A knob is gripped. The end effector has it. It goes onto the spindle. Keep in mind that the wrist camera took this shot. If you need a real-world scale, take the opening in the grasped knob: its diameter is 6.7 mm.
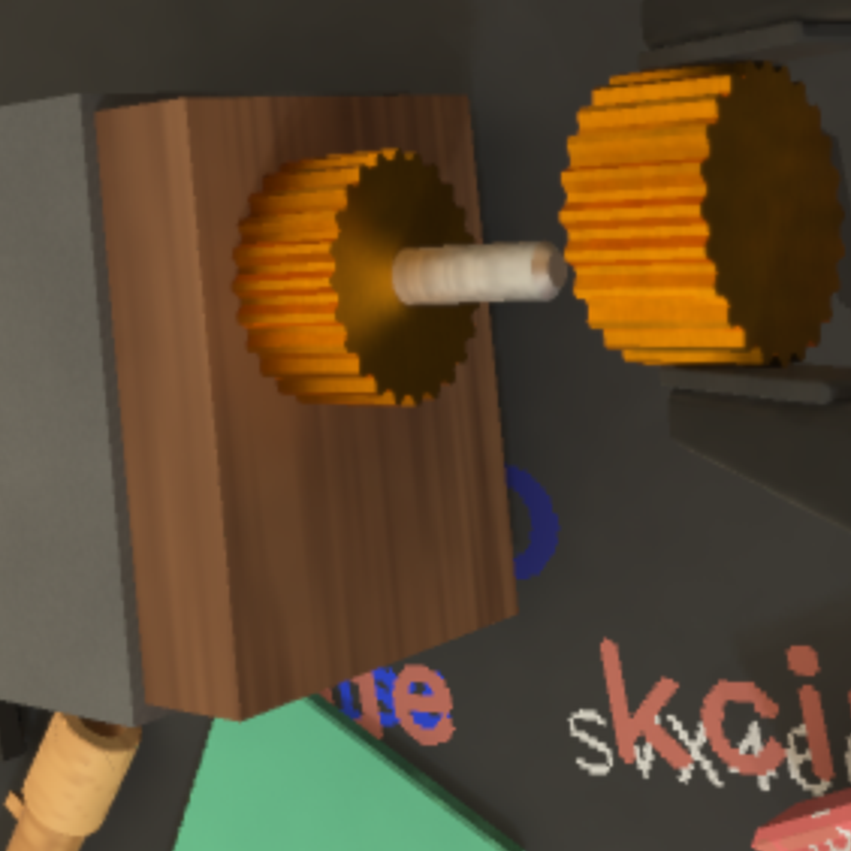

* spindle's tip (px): (557, 269)
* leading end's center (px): (639, 218)
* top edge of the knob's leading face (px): (630, 84)
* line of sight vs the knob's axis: 61°
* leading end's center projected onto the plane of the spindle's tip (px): (541, 224)
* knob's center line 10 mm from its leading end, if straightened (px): (734, 211)

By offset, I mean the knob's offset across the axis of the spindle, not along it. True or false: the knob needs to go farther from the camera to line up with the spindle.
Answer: True

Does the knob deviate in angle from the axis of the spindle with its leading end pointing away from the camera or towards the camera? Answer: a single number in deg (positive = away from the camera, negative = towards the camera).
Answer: 1

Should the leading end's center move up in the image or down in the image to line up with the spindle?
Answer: down

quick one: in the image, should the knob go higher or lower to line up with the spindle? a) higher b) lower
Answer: b
